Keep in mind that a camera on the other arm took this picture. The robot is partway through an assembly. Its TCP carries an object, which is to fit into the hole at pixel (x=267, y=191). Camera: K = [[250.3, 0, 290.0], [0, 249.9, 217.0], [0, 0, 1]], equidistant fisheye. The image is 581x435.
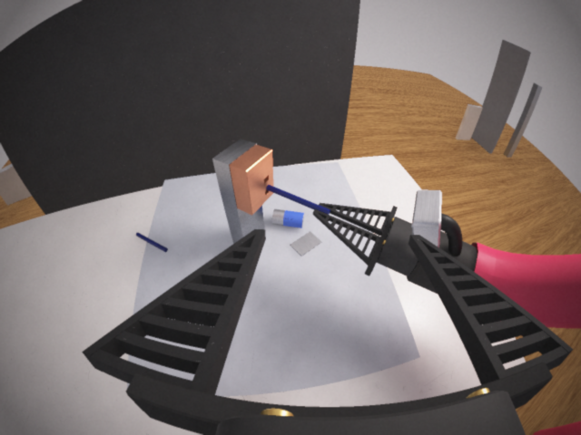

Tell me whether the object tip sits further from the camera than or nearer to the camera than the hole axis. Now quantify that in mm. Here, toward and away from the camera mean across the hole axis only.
Can't tell exactly from this view: somewhere between 7.0 mm nearer and 4.0 mm further. I'd look again from closer, or from another side.
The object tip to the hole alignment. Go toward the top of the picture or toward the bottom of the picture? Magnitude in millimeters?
Down, 5.2 mm
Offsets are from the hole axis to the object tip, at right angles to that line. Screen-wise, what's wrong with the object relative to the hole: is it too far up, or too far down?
It's too far up on the screen.
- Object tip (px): [267, 187]
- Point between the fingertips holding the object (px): [316, 208]
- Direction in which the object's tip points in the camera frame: [-0.86, -0.39, 0.34]
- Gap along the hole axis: 1.4 mm
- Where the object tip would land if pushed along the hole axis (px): [266, 186]
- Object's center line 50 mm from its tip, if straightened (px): [304, 202]
